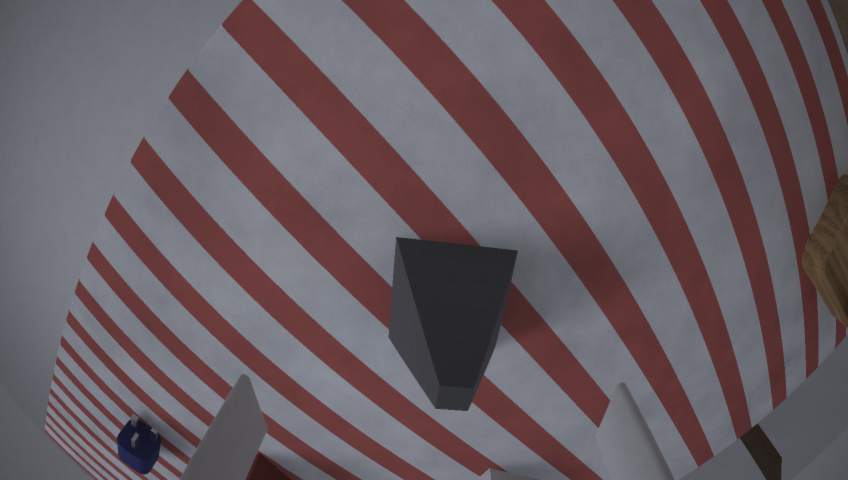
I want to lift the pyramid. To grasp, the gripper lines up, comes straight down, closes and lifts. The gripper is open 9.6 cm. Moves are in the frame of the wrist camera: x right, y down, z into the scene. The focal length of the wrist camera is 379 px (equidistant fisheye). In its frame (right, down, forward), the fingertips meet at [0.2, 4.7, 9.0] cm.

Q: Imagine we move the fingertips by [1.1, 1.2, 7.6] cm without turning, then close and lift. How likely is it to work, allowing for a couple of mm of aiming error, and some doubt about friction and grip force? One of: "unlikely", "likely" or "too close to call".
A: likely

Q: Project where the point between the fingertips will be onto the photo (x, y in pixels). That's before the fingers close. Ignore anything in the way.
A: [453, 369]

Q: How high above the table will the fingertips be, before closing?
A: 3.4 cm
